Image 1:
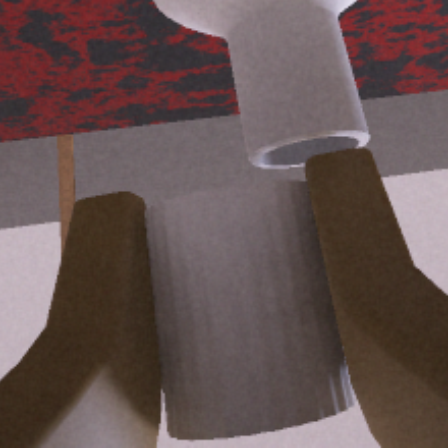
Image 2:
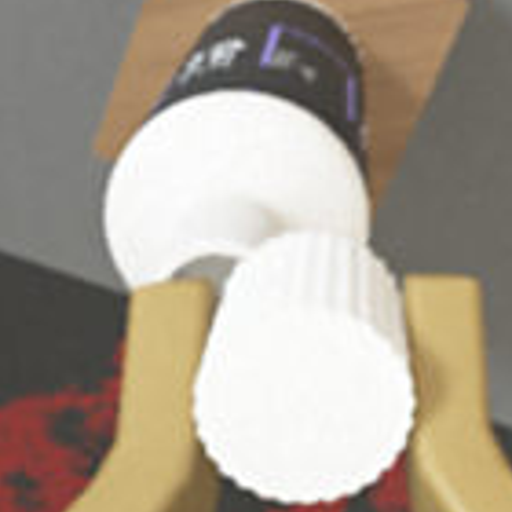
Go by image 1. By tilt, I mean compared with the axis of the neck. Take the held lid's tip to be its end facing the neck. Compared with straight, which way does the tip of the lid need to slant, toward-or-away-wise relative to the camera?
Away from the camera
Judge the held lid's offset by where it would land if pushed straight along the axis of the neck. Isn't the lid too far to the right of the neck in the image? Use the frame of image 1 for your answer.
No
